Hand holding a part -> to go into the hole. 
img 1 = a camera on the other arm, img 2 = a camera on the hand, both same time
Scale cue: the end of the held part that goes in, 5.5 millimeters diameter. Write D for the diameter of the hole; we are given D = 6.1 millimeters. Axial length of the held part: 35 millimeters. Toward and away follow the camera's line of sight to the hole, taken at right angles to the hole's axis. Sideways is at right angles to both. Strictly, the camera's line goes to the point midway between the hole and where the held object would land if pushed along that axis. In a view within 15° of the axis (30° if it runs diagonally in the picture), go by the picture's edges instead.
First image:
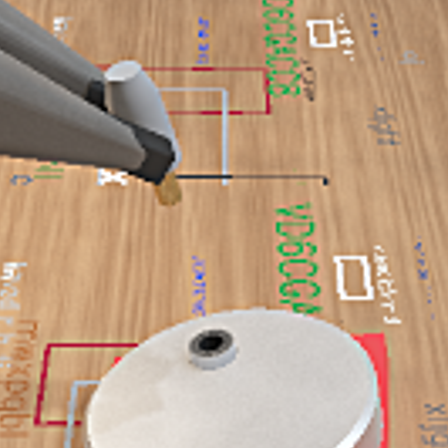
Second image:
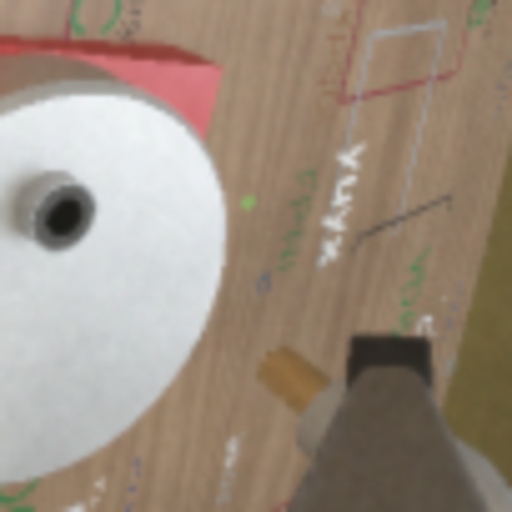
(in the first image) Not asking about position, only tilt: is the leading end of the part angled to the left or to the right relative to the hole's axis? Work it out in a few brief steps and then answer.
Leading end at [171, 201]
30 mm back along its center line: [129, 90]
If it were straight, that would be at [142, 81]
The difference has a component of 14.7 px to the left
At about 4.87 px/mm, that's 14.7 / 4.87 = 3.0 mm
Its back end leans asin(3.0 / 30) = 6° that way, so its leading end points to the right
Answer: right
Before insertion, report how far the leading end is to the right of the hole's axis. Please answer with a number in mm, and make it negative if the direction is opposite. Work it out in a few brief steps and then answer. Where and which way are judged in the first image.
Leading end at [171, 201], hole at [211, 343]
Gap along the axis ≈ 41.0 mm
Pushed straight in, it lands at [206, 344]
Its miss has a component of 4.8 px to the left
Scale that way ≈ 4.25 px/mm
Offset = 4.8 / 4.25 = 1.1 mm
Answer: -1.1
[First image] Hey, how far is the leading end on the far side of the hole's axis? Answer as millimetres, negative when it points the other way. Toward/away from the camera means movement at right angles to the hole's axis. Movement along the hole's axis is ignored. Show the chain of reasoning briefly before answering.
The first image: leading end at [171, 201], hole at [211, 343]
The second image: leading end at [271, 361], hole at [64, 217]
Let g be the gap along the axis, d the offset away from the first image's camera, and s the offset to the right in the first image
s ≈ -1.1 mm
In the first image it looks 32.6 mm out along the axis: 0.8 g + 0.61 d = 32.6
In the second image it looks 28.0 mm out along the axis: 0.7 g - 0.48 d + 0.53 s = 28.0
Solving: g = 40.8 mm, d = -0.1 mm
Answer: -0.1
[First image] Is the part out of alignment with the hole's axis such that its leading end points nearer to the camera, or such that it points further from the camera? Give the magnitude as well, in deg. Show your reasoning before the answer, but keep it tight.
If it were straight, the part would be seen about 59° from end-on
It's seen about 54° from end-on
Its back end leans 59 - 54 = 5° nearer to the camera, so its leading end points further from the camera
Answer: further, 5°
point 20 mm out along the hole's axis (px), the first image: [194, 275]
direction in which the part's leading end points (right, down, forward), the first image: [0.18, 0.73, 0.66]
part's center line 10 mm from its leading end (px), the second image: [330, 410]
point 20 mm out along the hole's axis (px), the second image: [158, 281]
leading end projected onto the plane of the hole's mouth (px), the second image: [57, 219]
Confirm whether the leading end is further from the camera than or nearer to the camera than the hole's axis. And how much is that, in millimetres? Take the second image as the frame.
nearer, 0.8 mm
